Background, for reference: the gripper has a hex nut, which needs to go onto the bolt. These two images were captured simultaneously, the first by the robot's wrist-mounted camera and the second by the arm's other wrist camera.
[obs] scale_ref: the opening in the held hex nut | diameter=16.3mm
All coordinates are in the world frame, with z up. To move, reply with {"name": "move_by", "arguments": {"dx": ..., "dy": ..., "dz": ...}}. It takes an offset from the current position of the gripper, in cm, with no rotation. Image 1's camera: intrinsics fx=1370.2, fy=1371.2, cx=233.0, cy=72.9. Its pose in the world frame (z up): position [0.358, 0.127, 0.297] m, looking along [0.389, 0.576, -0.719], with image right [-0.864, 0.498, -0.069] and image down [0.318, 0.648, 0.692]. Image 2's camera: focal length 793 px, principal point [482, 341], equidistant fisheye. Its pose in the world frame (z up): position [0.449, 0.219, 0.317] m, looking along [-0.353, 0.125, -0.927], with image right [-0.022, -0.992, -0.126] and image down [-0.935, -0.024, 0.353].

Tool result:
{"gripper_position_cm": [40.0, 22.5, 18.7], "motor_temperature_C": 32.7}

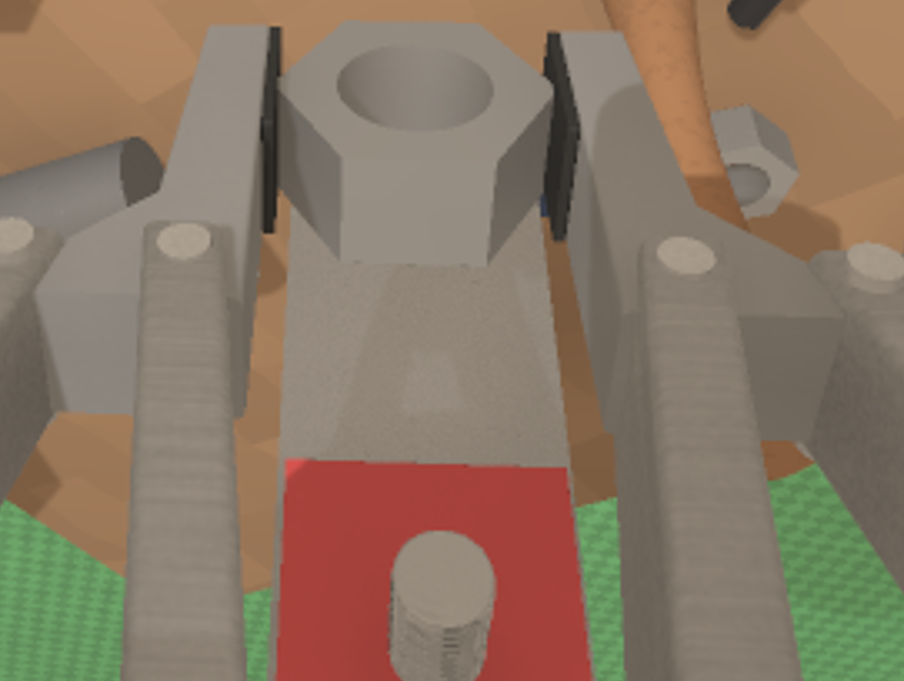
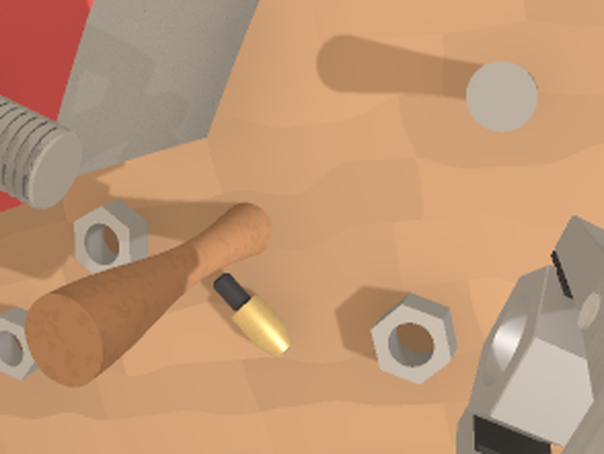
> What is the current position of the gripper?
[40.0, 22.5, 18.7]

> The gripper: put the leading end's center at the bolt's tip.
{"name": "move_by", "arguments": {"dx": 3.1, "dy": 8.0, "dz": 0.2}}
